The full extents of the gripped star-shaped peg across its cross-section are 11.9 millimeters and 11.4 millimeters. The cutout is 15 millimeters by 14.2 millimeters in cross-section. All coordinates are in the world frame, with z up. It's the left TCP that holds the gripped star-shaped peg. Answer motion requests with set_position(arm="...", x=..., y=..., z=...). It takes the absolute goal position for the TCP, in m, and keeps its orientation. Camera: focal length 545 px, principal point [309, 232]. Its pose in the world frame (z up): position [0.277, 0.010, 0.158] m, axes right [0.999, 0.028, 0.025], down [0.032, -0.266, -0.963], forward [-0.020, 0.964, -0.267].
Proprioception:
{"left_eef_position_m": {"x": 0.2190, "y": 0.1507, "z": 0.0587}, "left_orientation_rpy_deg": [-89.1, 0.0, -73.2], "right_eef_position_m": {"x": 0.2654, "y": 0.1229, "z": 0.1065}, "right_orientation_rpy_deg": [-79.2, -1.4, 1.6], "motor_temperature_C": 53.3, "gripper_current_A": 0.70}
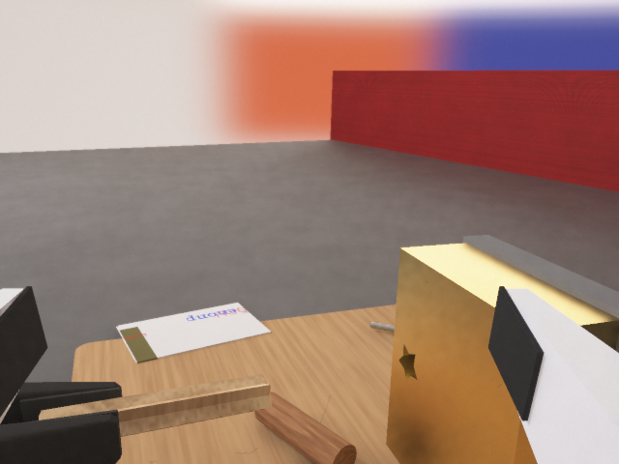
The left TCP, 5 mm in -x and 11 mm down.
set_position(arm="left", x=0.2140, y=0.1507, z=0.0477)
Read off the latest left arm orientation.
[-89.1, 0.0, -73.2]
